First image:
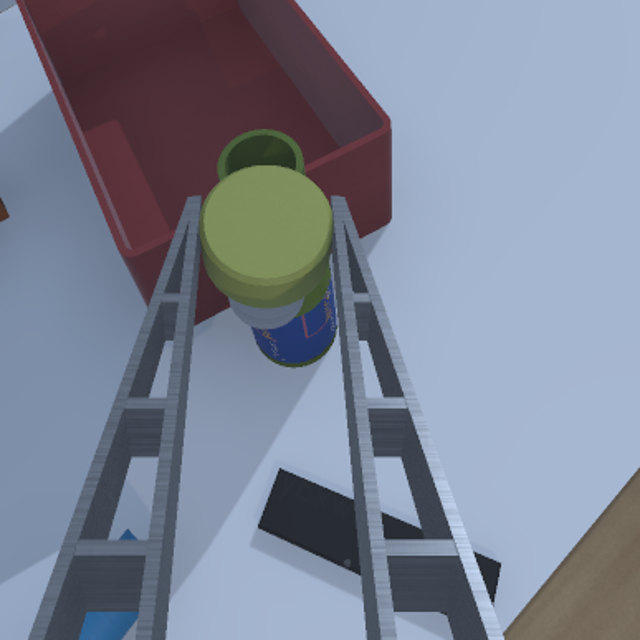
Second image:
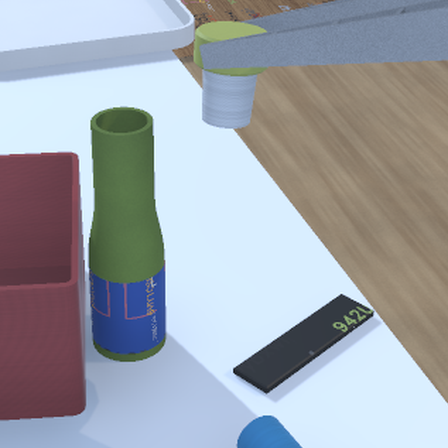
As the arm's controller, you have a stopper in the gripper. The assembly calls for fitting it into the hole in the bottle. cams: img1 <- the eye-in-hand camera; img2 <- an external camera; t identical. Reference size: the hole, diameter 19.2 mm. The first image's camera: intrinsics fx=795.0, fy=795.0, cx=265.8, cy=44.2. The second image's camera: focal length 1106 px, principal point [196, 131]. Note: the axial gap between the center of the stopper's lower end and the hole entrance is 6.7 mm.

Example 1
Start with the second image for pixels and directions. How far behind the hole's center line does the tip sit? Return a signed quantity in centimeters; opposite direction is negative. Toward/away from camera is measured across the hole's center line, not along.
-1.29

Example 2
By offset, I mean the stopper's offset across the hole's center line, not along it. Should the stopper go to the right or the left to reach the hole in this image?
The left

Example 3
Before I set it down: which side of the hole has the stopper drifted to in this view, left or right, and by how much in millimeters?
Right, 37.6 millimeters

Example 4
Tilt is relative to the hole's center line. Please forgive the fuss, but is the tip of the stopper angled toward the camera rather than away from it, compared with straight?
Yes
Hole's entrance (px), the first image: [260, 164]
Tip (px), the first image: [266, 291]
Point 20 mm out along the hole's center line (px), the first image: [250, 117]
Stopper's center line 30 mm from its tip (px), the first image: [266, 226]
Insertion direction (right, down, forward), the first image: [0.12, 0.68, 0.72]
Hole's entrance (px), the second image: [121, 120]
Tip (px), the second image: [225, 119]
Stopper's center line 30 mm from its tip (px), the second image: [233, 38]
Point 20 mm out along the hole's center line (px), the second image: [120, 71]
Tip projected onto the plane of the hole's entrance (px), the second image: [225, 136]
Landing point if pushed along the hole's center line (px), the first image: [269, 305]

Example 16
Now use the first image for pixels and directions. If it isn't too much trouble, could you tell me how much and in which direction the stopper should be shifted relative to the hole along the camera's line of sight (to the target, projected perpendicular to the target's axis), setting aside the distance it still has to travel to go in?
39.3 mm away from the camera

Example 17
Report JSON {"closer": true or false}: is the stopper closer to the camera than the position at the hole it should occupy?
{"closer": true}
